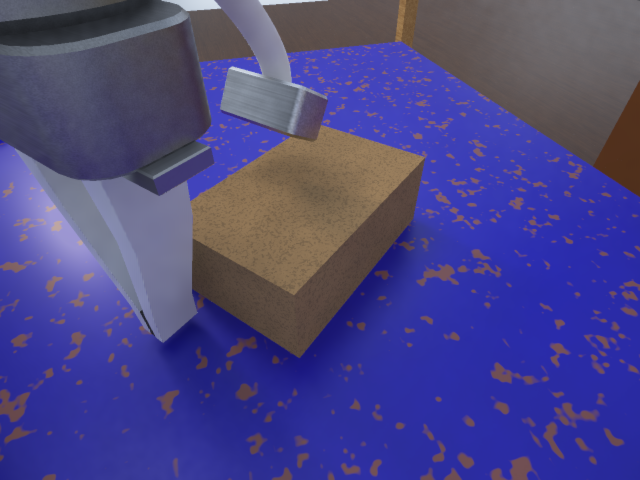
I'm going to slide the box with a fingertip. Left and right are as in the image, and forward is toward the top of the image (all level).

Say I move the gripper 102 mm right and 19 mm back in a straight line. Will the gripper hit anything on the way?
Yes
